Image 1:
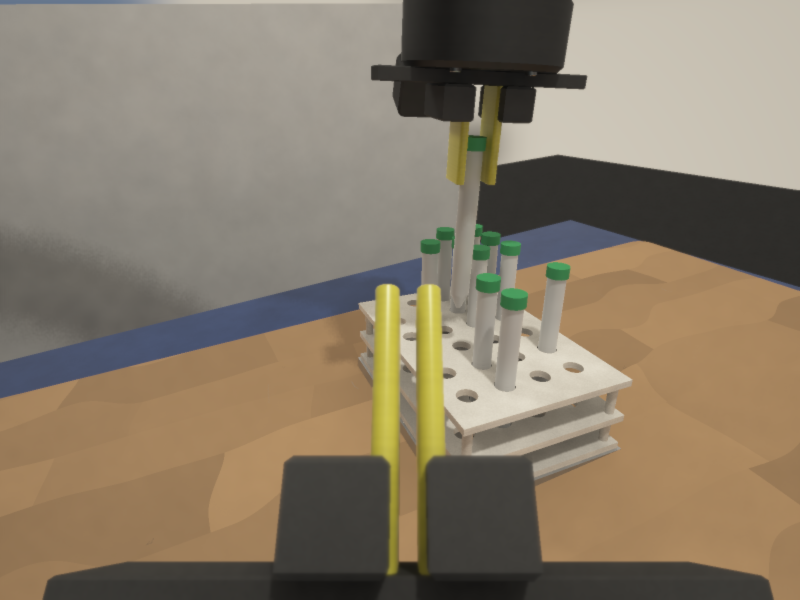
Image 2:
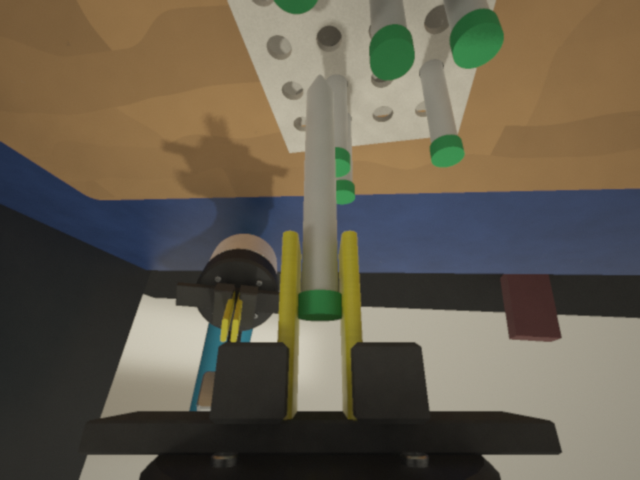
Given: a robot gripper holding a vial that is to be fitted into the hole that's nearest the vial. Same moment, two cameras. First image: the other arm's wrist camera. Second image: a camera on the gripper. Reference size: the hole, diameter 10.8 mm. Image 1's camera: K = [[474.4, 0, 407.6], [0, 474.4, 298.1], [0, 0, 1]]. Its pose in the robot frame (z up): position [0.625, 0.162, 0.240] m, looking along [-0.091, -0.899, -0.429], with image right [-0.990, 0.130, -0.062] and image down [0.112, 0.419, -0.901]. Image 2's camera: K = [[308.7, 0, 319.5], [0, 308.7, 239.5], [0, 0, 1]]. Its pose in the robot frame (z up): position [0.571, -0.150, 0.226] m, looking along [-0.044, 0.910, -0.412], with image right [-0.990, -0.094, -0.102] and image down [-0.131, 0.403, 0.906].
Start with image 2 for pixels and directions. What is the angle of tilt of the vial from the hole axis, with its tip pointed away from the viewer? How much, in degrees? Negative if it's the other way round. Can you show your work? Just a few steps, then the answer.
If it were straight, the vial would be seen about 37° from end-on
It's seen about 38° from end-on
Its back end leans 38 - 37 = 1° away from the viewer, so its tip points toward the viewer
Answer: -1

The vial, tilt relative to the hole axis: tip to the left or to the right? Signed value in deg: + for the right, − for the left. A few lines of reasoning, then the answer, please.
Tip at (320, 77)
50 mm back along its center line: (320, 188)
If it were straight, that would be at (315, 186)
The difference has a component of 4.5 px to the right
At about 3.19 px/mm, that's 4.5 / 3.19 = 1.4 mm
Its back end leans asin(1.4 / 50) = 2° that way, so its tip points to the left
Answer: -2

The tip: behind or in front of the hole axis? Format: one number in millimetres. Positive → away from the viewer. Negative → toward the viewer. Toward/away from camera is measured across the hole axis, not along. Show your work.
Image 2: tip at (320, 77), hole at (329, 39)
Image 1: tip at (458, 307), hole at (461, 345)
Let g be the gap along the axis, d the offset away from image 2's camera, and s the offset to the right in image 2
s ≈ -3.1 mm
In image 2 it looks 12.3 mm out along the axis: 0.53 g + 0.85 d + 0.02 s = 12.3
In image 1 it looks 21.2 mm out along the axis: 0.87 g - 0.46 d + 0.16 s = 21.2
Solving: g = 24.5 mm, d = -0.8 mm
Answer: -0.8
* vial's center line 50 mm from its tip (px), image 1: (466, 218)
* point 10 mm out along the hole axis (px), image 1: (462, 330)
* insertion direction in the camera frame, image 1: [-0.01, 0.92, 0.40]
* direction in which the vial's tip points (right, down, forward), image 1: [-0.04, 0.91, 0.42]
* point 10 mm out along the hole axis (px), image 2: (328, 54)
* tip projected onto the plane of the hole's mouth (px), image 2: (321, 37)
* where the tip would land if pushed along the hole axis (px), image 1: (456, 345)

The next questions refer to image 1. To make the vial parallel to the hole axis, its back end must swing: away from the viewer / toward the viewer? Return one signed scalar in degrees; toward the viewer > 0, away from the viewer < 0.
-1

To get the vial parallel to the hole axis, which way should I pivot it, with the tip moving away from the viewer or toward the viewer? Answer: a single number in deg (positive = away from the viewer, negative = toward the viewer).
-1

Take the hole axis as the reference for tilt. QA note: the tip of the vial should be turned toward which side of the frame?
Right

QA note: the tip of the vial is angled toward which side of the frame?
Left
